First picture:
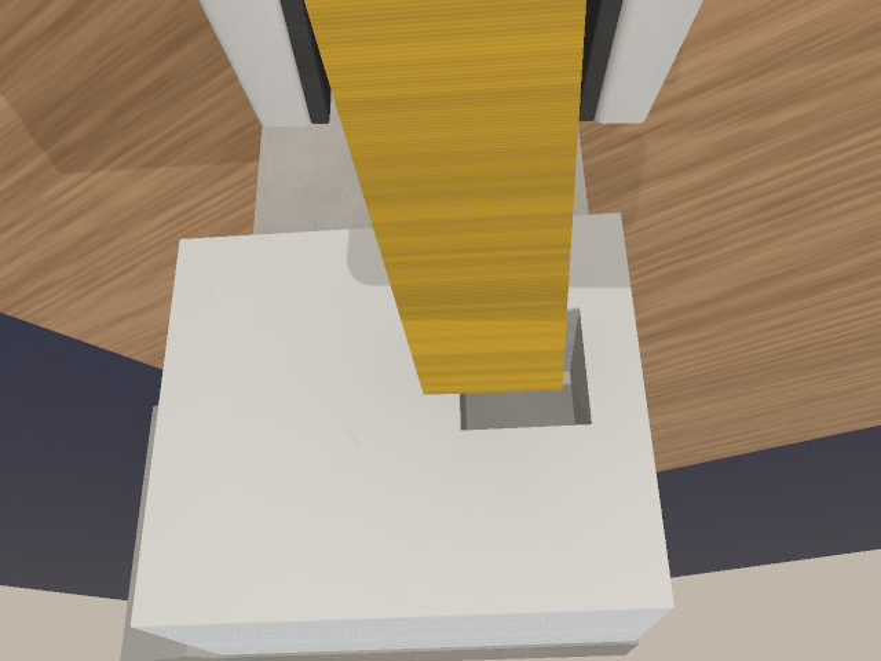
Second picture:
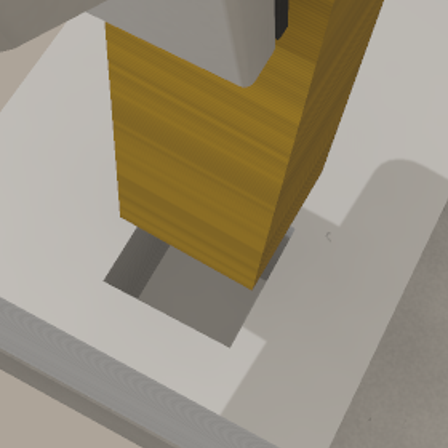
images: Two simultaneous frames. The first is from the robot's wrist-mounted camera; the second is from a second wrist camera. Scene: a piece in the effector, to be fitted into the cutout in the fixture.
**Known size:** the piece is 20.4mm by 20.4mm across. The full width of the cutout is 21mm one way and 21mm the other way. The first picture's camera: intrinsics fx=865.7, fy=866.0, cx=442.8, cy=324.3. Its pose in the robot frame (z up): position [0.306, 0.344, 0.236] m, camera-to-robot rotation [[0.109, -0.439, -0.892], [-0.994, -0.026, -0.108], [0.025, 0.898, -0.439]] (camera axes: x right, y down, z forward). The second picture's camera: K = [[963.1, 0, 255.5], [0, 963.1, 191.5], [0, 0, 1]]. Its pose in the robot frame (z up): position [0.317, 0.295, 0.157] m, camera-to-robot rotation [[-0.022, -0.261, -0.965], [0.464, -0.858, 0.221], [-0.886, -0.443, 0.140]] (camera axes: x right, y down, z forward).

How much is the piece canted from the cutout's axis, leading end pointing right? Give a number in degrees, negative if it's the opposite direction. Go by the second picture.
-1.9

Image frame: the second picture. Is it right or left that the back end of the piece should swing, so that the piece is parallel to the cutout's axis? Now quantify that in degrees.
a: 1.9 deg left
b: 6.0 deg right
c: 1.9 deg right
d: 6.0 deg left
a

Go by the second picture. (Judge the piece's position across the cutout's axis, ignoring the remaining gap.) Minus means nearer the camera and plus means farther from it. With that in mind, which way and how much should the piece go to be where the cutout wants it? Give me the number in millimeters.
-4.0 mm

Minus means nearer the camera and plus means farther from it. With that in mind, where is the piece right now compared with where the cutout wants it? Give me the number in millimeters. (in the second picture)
+4.0 mm

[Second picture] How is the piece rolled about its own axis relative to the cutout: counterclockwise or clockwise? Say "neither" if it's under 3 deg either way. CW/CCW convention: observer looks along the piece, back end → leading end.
neither

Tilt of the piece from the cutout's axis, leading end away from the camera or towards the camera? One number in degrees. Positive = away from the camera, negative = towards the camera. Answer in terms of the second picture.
-0.6
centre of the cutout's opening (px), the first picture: (521, 367)
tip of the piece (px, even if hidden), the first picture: (491, 334)
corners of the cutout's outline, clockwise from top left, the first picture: (456, 314), (579, 307), (591, 424), (460, 430)
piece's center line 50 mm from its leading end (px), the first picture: (467, 116)
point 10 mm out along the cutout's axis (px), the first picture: (522, 342)
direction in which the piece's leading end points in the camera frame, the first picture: [0.10, 0.46, 0.88]
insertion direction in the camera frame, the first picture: [0.07, 0.44, 0.90]
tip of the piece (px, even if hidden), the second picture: (222, 197)
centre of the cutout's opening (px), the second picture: (201, 254)
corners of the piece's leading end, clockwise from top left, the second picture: (199, 119), (309, 178), (247, 282), (132, 217)
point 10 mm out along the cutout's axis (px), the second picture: (201, 229)
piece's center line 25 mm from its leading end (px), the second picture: (236, 108)
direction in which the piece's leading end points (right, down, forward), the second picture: [-0.10, 0.42, 0.90]
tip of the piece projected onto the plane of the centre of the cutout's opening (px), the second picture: (220, 230)
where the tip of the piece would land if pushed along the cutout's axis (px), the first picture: (492, 365)
